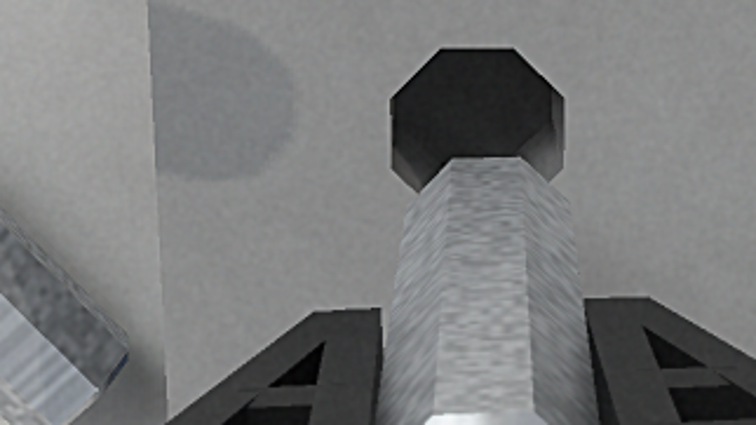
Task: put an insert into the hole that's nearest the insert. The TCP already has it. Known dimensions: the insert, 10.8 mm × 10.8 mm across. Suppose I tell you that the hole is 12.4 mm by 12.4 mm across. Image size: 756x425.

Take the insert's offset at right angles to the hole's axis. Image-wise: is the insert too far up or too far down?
Too far down
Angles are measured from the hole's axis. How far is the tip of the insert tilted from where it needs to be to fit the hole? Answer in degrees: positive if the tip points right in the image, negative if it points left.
+2°
